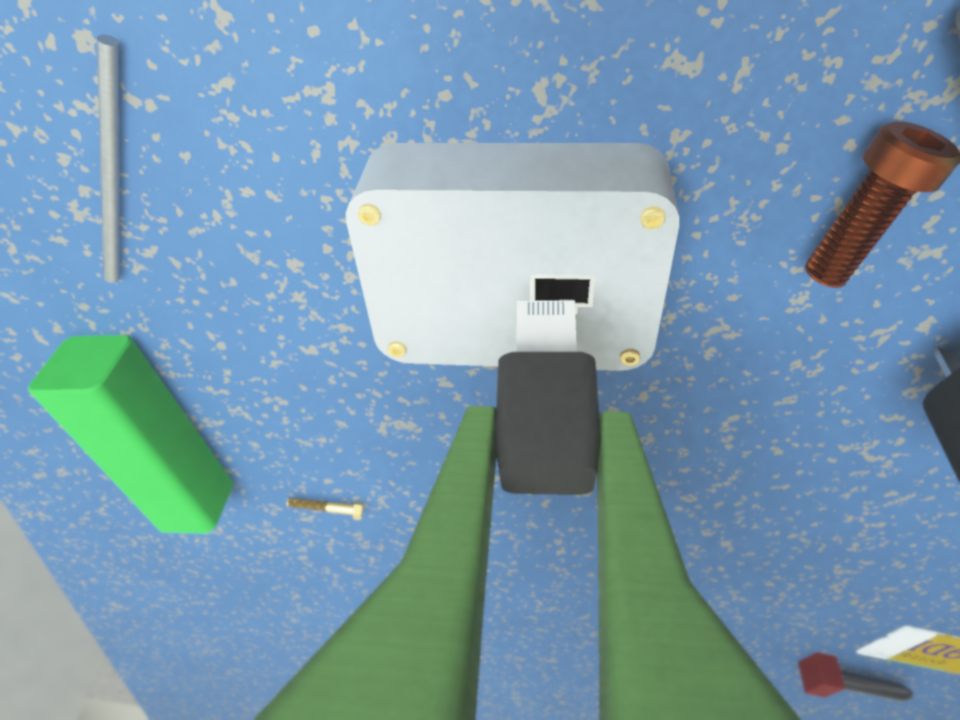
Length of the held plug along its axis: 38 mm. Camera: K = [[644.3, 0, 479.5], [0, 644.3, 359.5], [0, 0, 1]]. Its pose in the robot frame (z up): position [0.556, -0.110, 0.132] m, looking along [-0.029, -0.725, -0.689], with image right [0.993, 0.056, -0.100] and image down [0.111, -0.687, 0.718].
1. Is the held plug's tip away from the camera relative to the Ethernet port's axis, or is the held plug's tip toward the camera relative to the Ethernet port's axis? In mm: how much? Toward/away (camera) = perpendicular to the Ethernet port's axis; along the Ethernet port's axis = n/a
toward, 3.8 mm

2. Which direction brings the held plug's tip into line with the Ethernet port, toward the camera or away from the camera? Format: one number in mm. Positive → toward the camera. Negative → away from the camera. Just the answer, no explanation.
-3.8

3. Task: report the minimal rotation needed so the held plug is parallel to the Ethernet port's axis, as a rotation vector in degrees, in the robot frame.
[-9, -3, 0]

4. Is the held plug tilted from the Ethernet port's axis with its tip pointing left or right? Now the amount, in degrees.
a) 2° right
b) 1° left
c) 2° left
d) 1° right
c

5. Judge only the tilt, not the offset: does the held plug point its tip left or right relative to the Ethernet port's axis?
left

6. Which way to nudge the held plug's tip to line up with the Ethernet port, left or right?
right

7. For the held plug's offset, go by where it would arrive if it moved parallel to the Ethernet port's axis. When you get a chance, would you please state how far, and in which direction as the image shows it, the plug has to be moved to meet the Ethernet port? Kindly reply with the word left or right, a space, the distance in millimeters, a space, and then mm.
right 3.4 mm

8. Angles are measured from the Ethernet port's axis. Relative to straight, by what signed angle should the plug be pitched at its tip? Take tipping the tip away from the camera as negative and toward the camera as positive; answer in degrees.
-9°

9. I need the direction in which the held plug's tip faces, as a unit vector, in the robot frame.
[-0.06, 0.15, -0.99]

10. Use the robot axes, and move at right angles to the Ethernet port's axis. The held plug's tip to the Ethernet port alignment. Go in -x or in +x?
+x
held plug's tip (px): (545,310)
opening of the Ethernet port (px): (561,290)
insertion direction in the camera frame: [0.10, -0.72, 0.69]
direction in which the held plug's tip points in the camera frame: [0.05, -0.82, 0.57]
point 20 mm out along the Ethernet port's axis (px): (560,354)
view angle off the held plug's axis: 51°

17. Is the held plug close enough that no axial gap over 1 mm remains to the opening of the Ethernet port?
no
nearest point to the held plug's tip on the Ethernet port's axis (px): (561,324)
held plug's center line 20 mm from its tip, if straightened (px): (542,381)
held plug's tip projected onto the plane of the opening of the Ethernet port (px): (546,277)
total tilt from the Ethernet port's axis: 9°
